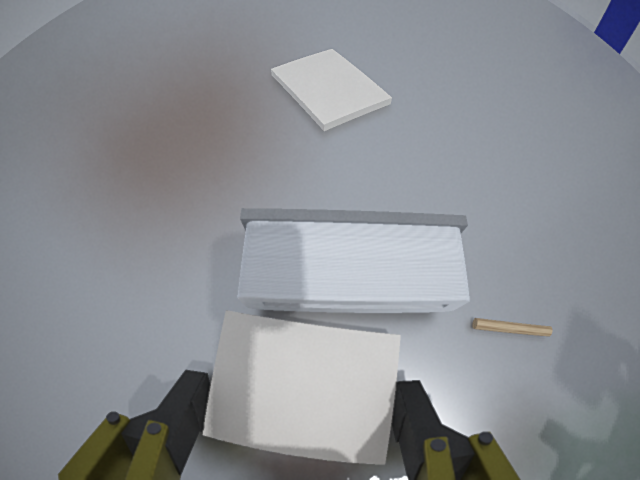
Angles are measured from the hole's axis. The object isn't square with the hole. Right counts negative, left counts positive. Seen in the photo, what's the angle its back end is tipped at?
6°
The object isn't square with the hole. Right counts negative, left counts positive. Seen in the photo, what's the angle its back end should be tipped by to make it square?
-6°
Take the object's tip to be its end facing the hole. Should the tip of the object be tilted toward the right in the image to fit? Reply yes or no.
no
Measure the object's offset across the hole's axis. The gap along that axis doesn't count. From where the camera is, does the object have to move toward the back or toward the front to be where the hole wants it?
front
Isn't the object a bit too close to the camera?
No
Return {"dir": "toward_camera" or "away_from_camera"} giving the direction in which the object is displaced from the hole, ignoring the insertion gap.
{"dir": "away_from_camera"}
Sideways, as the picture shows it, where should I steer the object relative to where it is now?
Further right
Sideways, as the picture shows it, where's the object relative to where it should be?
Too far left
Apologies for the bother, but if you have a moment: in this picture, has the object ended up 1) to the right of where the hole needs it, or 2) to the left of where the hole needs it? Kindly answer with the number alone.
2
